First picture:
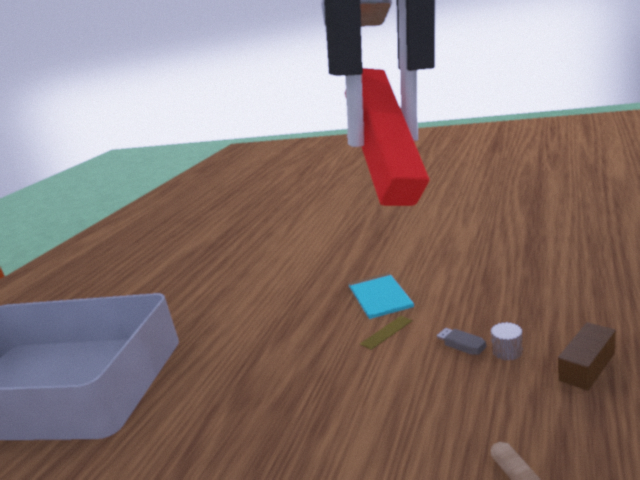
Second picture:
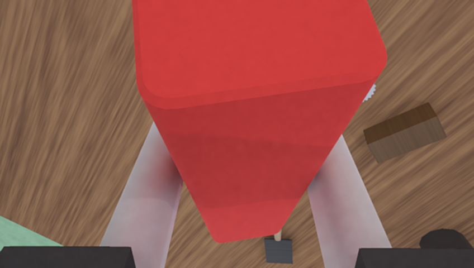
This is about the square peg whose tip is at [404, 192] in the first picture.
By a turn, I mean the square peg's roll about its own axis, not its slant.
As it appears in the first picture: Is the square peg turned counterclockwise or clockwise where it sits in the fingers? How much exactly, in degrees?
clockwise, 9°

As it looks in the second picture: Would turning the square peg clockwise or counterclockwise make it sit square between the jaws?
clockwise

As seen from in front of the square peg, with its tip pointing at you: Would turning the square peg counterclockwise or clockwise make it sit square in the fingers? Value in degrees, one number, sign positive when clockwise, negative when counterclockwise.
-9
